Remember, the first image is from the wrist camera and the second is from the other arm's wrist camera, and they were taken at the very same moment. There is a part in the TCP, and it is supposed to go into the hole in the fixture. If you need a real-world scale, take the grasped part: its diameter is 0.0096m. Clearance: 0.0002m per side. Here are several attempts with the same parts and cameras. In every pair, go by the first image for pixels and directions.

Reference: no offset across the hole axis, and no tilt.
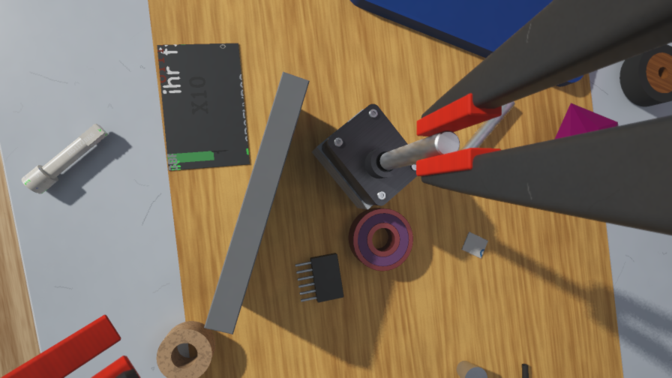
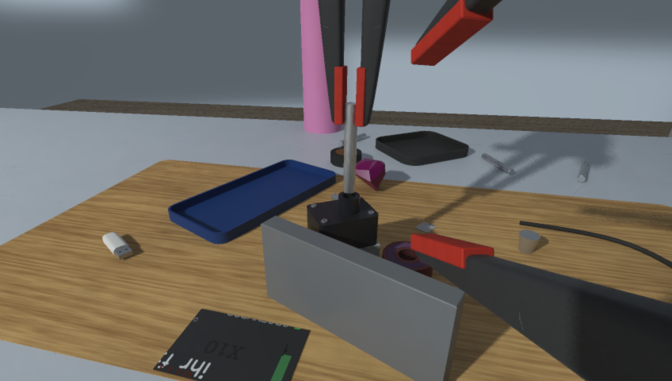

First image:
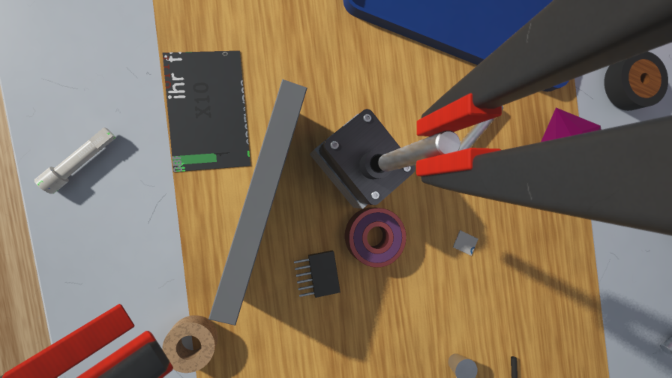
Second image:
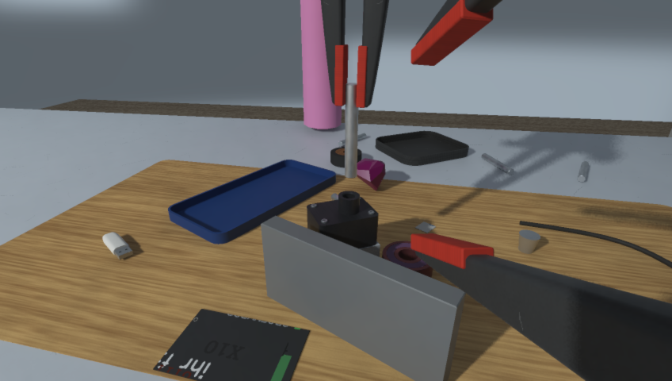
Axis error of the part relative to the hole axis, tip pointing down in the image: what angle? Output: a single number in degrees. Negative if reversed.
0
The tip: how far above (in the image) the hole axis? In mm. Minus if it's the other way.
-0.9
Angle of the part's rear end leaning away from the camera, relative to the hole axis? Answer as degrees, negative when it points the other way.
+1
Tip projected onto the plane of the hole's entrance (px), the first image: (377,165)
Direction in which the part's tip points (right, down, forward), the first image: [-0.19, 0.03, 0.98]
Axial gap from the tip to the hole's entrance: 17.2 mm
